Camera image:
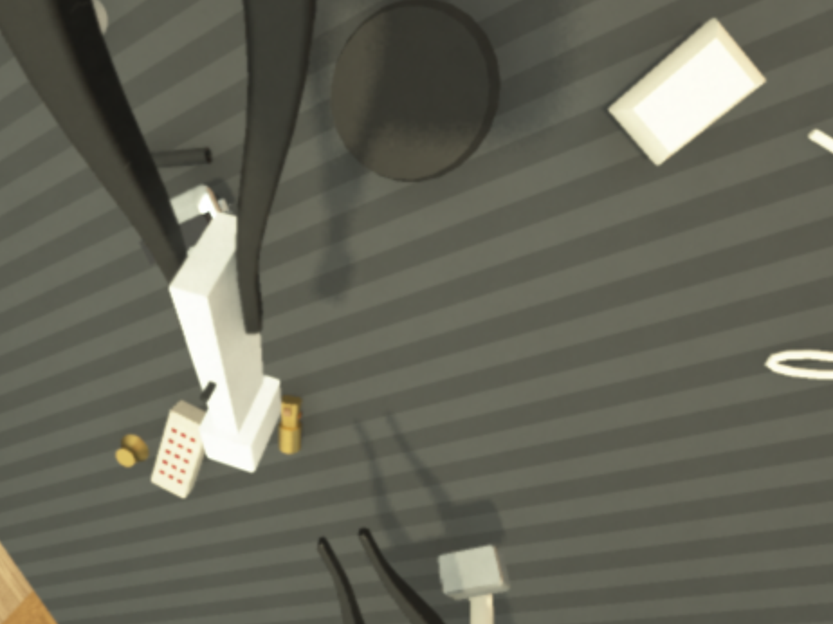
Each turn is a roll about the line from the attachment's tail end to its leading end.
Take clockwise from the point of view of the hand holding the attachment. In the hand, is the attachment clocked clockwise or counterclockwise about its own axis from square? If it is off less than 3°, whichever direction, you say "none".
clockwise
